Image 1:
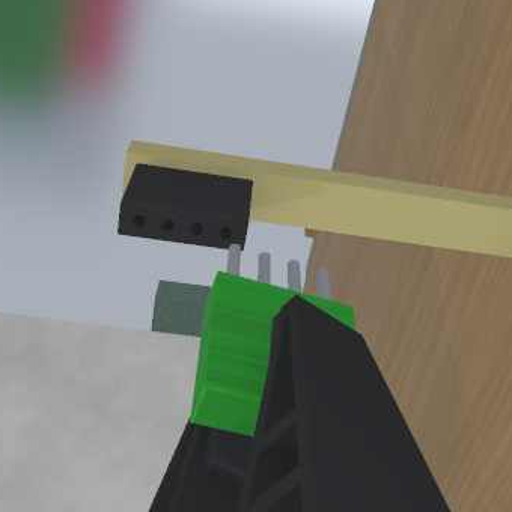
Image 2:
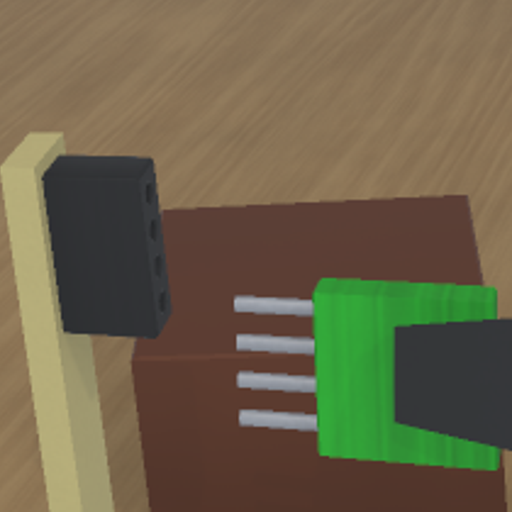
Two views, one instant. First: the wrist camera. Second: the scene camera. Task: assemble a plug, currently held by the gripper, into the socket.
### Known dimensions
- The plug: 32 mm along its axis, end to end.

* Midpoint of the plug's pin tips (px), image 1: x=279, y=260
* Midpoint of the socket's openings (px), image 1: x=182, y=227
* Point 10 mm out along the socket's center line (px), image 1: x=173, y=264
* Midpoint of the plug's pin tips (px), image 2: x=238, y=360
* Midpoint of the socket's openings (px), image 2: x=156, y=248
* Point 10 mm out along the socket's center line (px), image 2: x=232, y=251
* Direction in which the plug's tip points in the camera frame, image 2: [-0.94, 0.02, 0.34]
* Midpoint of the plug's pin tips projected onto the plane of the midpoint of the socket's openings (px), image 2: x=175, y=356
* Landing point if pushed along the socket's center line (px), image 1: x=279, y=229

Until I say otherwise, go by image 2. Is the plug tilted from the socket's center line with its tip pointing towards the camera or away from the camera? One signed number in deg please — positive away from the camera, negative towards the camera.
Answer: -2.7

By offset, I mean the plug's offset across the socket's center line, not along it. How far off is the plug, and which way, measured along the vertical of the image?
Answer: 14 mm toward the bottom

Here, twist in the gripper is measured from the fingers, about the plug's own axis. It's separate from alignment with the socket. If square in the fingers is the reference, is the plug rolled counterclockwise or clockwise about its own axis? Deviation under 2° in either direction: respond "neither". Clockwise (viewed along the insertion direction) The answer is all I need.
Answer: Counterclockwise

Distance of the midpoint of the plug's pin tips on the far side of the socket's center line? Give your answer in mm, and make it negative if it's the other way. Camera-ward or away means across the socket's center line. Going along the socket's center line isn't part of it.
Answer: 10

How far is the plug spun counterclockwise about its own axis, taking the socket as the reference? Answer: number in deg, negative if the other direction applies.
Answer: -9.6

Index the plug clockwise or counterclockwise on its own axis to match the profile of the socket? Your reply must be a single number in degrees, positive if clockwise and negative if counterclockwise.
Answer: -9.6
